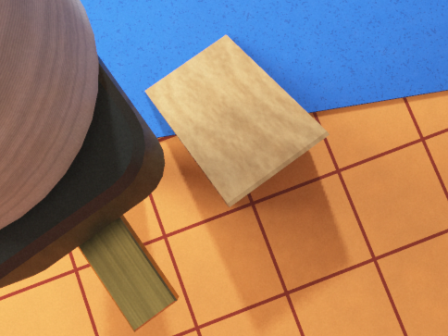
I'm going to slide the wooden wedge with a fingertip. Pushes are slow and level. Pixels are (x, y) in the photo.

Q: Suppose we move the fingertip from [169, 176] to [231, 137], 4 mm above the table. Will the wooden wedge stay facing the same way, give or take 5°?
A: Yes
